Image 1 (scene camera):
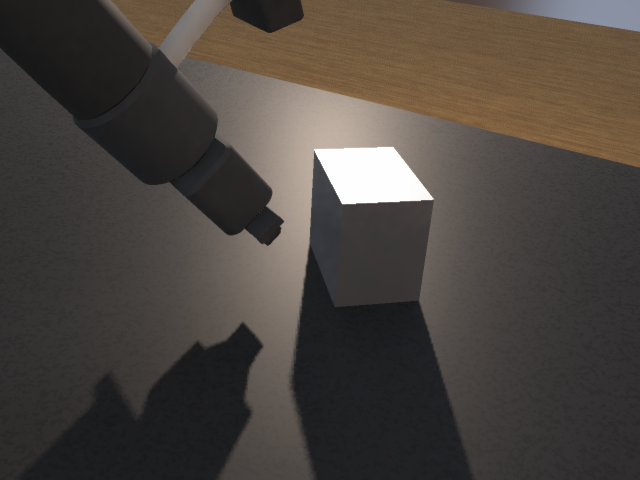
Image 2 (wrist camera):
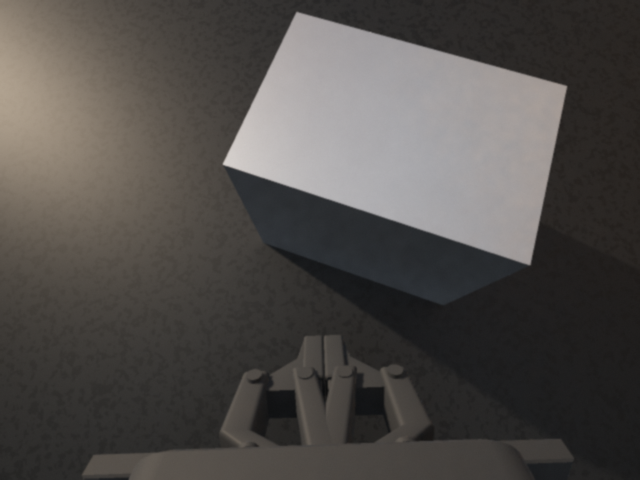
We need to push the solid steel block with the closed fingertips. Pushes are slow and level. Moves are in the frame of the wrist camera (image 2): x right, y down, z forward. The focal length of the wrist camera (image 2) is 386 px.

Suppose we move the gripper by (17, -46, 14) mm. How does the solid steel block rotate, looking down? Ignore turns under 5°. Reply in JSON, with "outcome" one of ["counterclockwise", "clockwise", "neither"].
{"outcome": "neither"}

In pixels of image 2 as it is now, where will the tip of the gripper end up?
(366, 222)

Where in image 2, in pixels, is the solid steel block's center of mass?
(381, 181)
